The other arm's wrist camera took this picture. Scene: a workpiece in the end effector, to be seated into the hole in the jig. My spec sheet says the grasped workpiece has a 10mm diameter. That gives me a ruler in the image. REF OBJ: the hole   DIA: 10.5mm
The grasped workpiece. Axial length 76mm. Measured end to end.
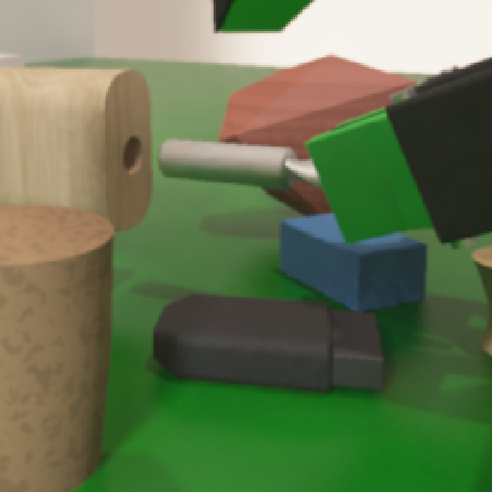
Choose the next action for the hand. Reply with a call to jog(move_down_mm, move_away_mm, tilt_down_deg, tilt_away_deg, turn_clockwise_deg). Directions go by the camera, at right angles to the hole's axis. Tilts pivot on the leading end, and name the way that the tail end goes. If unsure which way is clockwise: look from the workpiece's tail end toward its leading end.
jog(0.0, 0.0, 0, 0, 0)
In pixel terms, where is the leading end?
(165, 158)
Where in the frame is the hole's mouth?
(133, 155)
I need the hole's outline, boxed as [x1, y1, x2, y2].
[123, 136, 142, 174]
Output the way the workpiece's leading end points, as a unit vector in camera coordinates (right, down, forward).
[-0.82, -0.07, 0.56]
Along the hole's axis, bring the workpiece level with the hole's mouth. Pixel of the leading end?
(133, 155)
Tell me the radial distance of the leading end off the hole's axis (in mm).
0.0 mm
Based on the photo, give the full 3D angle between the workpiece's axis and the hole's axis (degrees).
0°
